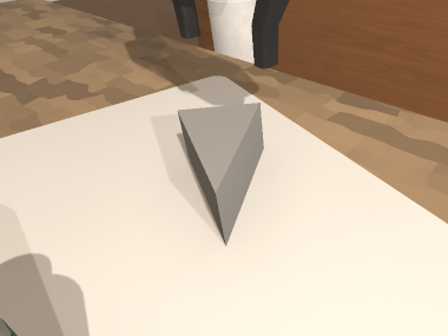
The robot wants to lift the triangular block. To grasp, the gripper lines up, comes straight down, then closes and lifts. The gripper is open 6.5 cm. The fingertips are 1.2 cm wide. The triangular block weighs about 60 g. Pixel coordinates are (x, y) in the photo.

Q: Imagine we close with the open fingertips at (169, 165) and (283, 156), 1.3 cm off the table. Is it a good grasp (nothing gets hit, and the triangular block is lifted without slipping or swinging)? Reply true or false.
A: true
